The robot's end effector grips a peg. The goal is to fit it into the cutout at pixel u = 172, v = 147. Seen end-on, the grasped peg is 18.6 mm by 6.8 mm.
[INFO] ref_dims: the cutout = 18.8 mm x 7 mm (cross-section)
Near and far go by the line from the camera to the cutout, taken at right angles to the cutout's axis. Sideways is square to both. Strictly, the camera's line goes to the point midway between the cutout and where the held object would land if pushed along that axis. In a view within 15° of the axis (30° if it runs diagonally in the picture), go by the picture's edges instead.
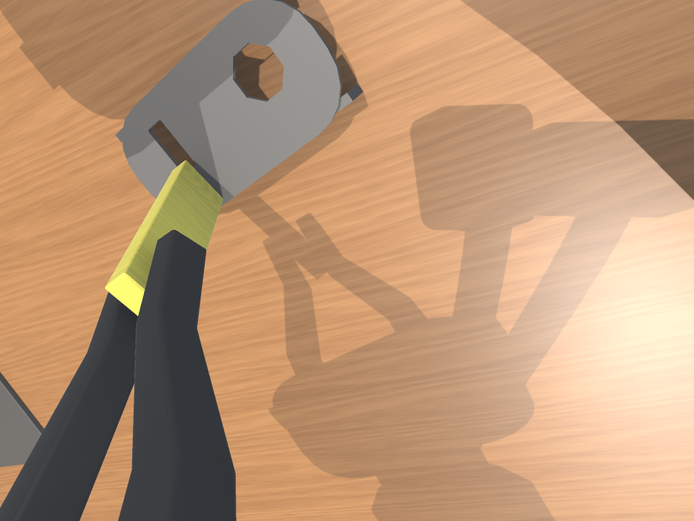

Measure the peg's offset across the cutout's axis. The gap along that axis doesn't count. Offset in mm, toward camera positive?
2.1 mm

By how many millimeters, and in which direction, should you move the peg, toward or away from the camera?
2.1 mm away from the camera

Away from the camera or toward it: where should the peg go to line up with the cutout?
Away from it

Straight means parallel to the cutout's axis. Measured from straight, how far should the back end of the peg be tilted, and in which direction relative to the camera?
14.9°, away from the camera

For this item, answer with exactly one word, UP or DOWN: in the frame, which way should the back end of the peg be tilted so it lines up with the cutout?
UP

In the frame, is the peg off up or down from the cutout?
down

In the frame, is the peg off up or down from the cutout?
down

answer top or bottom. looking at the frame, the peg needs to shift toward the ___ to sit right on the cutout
top
